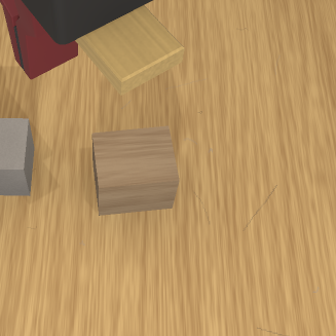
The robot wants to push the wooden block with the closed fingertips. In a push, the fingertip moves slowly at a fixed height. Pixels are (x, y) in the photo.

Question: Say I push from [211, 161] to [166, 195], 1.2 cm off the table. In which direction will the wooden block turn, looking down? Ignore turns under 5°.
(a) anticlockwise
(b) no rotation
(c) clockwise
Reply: c
